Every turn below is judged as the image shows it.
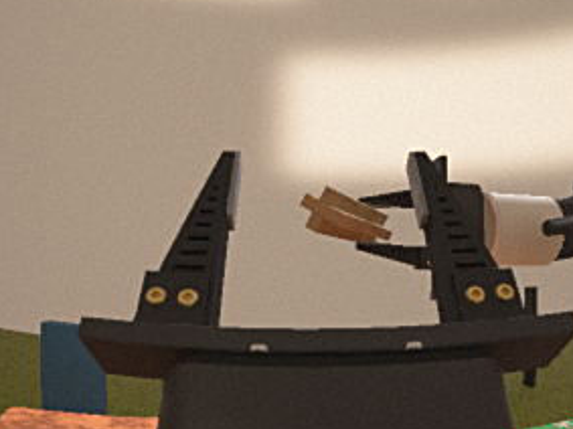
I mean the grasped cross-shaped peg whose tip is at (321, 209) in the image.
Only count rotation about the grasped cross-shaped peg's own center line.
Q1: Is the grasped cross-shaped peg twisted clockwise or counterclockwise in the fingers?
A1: clockwise
